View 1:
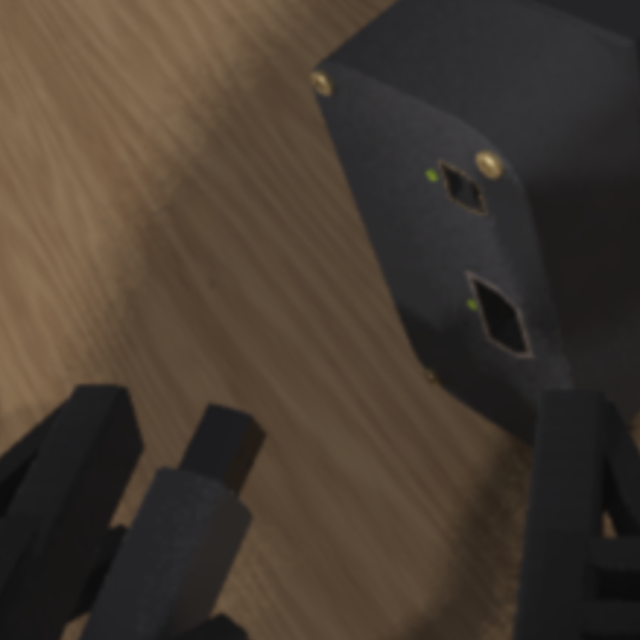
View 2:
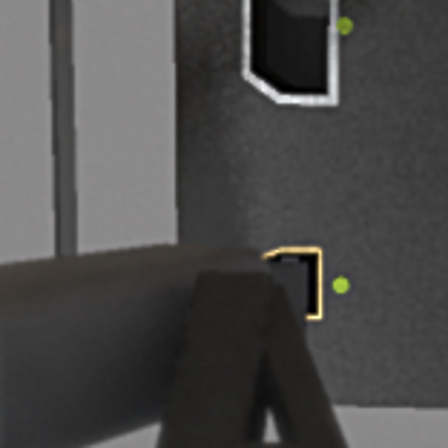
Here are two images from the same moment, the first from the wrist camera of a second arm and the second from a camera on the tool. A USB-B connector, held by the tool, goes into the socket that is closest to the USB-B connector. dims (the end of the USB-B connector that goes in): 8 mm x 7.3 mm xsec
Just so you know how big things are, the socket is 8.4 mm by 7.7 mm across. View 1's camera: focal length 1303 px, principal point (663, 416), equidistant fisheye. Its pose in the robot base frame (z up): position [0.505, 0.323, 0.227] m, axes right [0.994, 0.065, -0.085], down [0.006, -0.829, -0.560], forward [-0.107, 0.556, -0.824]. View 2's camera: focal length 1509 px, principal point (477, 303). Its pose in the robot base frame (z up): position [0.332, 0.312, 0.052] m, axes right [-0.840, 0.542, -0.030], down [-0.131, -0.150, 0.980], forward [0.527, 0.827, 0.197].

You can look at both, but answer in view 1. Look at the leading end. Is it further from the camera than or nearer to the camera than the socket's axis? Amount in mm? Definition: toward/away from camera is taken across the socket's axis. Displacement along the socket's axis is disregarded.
Further, 8 mm
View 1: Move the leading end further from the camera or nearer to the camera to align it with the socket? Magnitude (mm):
Nearer, 8 mm
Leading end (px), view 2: (273, 302)
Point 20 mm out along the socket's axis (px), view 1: (373, 274)
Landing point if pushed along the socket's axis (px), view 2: (319, 227)
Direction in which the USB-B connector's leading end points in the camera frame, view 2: [0.34, -0.10, 0.94]
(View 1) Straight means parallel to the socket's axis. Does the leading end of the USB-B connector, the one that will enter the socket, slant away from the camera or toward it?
away
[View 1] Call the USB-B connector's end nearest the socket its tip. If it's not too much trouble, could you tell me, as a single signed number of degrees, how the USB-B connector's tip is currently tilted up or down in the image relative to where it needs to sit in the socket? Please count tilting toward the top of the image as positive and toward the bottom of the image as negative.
+18°
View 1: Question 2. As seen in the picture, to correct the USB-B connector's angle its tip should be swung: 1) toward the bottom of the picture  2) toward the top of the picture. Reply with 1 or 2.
1
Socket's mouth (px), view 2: (288, 283)
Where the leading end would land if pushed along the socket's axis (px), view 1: (455, 212)
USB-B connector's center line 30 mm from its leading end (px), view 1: (156, 602)
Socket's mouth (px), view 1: (463, 190)
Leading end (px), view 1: (240, 419)
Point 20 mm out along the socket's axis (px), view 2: (269, 315)
